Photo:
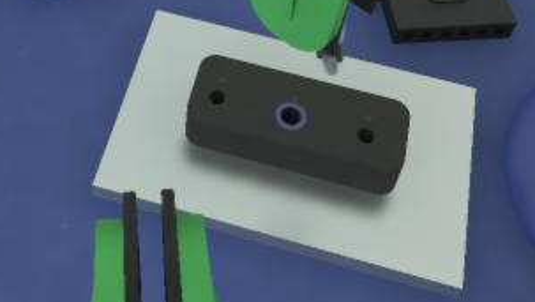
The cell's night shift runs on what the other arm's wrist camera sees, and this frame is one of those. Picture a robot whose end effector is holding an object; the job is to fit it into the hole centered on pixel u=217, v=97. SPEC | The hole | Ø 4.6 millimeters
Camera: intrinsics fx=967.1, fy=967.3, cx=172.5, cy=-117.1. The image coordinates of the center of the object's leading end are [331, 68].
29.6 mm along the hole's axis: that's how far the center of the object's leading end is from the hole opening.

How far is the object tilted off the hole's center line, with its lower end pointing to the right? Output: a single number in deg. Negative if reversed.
9
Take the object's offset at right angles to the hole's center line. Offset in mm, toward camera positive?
3.7 mm
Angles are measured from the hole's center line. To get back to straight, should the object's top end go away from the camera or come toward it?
Away
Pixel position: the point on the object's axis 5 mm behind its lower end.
[330, 60]
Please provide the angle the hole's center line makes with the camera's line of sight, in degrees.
33
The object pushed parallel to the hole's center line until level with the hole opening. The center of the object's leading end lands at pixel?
[315, 130]
